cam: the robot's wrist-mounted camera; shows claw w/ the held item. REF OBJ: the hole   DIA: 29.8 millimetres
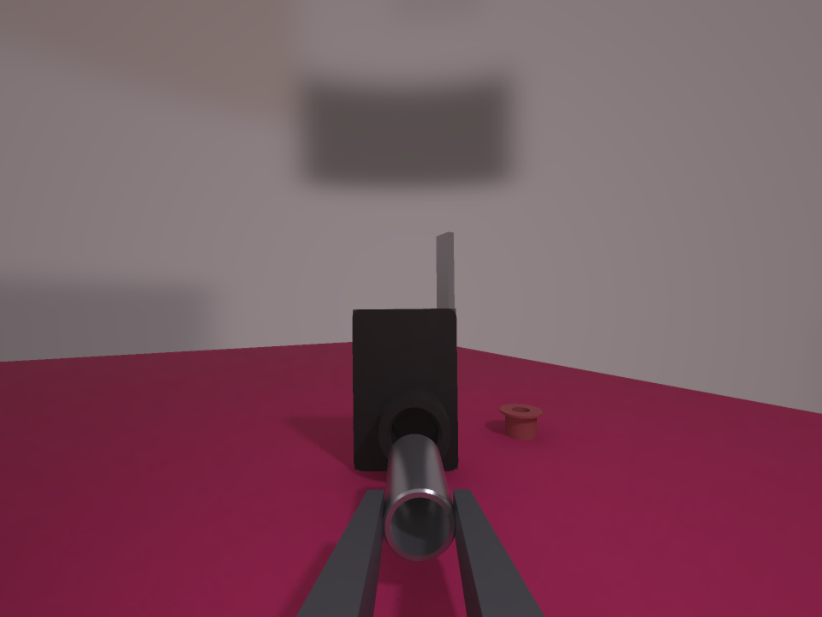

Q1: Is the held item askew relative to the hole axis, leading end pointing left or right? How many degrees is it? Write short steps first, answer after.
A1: Leading end at (414, 460)
50 mm back along its center line: (419, 521)
If it were straight, that would be at (413, 518)
The difference has a component of 5.9 px right
At about 2.56 px/mm, that's 5.9 / 2.56 = 2.3 mm
Its rear end leans asin(2.3 / 50) = 3° that way, so its leading end points left
So: 3° left

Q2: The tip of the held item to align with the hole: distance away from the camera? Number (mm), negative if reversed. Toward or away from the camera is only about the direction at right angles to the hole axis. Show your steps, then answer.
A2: Leading end at (414, 460), hole at (414, 434)
Gap along the axis ≈ 25.7 mm
Pushed straight in, it lands at (414, 441)
Its miss has a component of 6.2 px away from the camera
Scale that way ≈ 1.63 px/mm
Offset = 6.2 / 1.63 = 3.8 mm
So: -3.8

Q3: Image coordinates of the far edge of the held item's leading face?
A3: (413, 486)

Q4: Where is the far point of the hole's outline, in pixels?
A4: (414, 459)

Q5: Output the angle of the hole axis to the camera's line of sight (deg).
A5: 21
